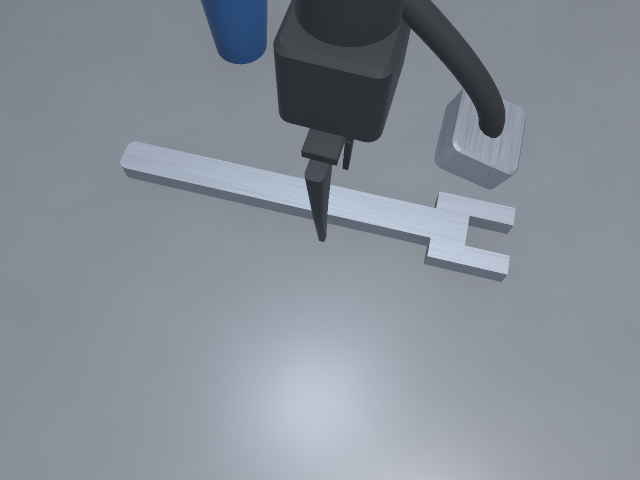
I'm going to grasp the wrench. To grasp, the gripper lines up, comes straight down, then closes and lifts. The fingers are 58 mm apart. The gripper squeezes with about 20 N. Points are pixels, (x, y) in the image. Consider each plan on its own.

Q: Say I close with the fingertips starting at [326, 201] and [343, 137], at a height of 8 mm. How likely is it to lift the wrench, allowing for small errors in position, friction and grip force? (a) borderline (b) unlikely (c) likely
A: b

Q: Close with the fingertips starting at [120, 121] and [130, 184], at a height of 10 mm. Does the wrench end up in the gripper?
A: No

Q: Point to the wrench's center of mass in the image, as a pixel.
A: [329, 204]

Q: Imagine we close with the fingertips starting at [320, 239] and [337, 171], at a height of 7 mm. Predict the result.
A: It's held firmly, and lifts cleanly.

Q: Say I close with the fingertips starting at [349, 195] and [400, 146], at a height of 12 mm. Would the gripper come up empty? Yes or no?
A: Yes

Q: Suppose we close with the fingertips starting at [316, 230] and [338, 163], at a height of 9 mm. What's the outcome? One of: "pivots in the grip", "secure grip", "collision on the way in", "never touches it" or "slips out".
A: secure grip
